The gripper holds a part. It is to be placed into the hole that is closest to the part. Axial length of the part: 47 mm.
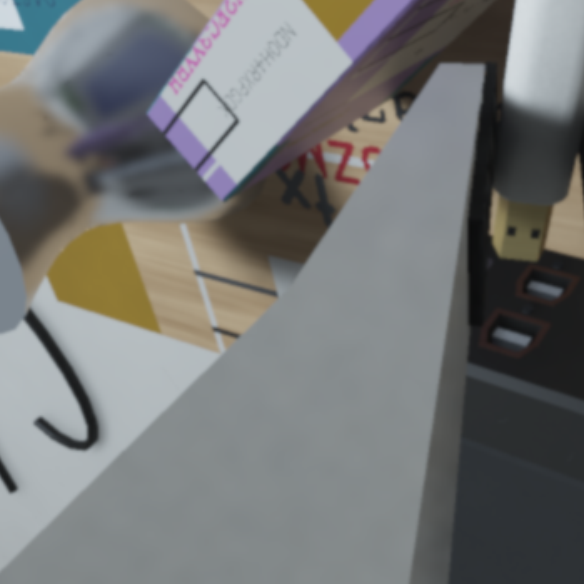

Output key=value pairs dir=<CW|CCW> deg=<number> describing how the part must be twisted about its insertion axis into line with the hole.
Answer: dir=CW deg=24

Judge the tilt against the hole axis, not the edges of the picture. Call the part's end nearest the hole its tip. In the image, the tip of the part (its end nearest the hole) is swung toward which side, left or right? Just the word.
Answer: left

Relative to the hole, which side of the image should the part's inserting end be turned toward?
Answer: Right

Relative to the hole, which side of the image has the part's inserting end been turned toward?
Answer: Left

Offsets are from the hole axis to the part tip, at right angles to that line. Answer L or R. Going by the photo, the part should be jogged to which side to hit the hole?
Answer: L

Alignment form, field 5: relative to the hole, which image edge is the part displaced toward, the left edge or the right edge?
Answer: Right edge

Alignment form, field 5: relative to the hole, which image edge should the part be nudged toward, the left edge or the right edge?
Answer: Left edge

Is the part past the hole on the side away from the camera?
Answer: No

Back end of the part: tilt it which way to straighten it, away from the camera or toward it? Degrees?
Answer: Away from the camera, 9°
